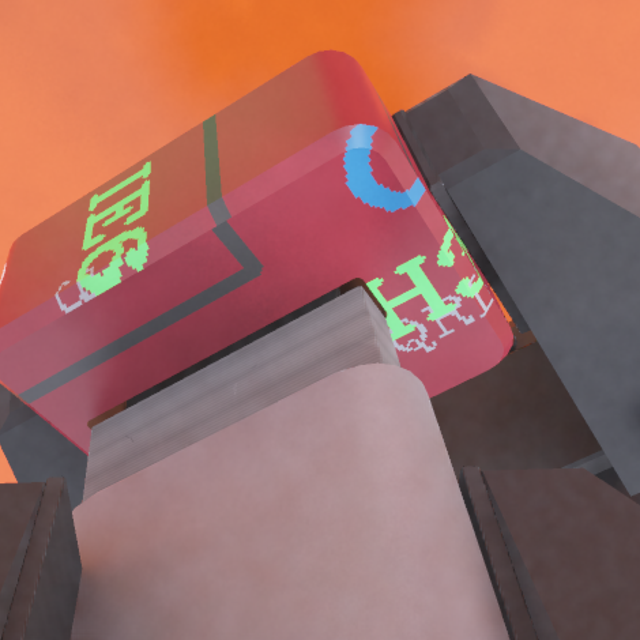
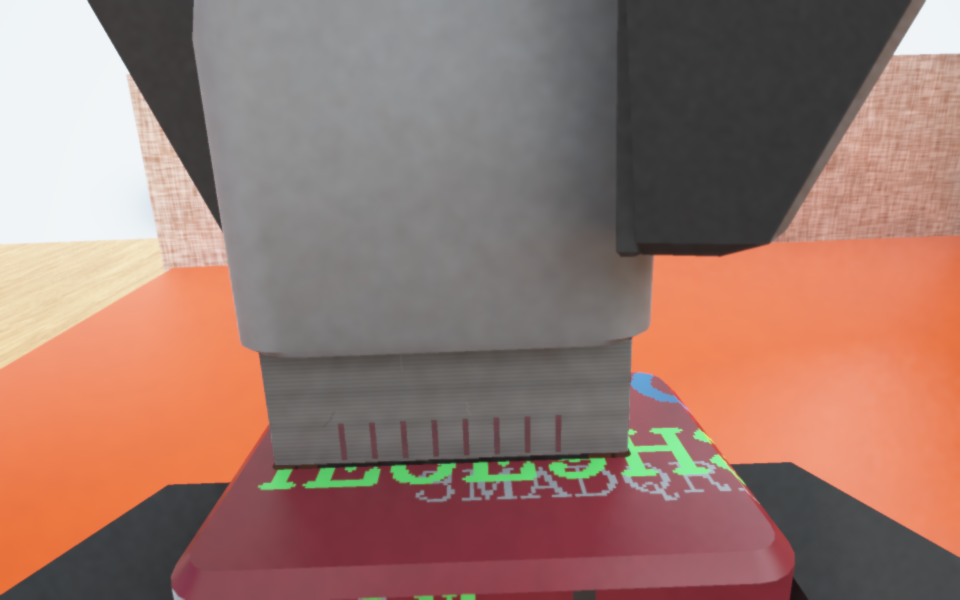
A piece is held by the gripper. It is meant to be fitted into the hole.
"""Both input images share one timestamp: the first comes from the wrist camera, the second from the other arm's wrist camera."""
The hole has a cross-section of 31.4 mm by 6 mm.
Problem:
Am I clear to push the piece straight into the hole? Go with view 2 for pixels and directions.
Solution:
Yes. It's lined up and straight, so guide it straight in.
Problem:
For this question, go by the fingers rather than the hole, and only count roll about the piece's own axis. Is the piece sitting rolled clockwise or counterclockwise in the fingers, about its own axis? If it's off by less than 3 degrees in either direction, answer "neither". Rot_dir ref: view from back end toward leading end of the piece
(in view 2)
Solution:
counterclockwise
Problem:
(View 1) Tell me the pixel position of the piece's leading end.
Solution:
(234, 374)
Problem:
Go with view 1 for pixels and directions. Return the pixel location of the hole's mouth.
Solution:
(232, 371)
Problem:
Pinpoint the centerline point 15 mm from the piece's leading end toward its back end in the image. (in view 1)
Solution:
(242, 505)
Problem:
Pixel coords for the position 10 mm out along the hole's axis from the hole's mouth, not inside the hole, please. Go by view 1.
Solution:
(238, 453)
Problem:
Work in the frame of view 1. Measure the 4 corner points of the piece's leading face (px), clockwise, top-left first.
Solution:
(90, 426), (360, 283), (387, 319), (123, 455)
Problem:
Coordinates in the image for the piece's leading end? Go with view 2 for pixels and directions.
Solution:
(452, 445)
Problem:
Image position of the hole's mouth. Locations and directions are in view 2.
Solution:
(452, 445)
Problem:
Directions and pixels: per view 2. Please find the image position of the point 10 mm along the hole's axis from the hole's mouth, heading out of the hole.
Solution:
(447, 343)
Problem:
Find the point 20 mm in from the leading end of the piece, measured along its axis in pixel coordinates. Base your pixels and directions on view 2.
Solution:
(441, 226)
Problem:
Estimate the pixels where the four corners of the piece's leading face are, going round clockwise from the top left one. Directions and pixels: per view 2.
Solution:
(291, 437), (614, 424), (628, 453), (274, 467)
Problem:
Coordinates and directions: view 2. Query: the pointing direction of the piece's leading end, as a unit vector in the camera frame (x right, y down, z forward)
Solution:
[0.03, 0.96, 0.28]
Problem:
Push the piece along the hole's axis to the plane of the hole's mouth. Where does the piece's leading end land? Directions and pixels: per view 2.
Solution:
(452, 447)
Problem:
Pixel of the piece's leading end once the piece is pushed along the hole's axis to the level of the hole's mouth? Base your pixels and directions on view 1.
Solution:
(233, 373)
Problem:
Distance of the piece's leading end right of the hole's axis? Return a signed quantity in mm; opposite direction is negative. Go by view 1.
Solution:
0
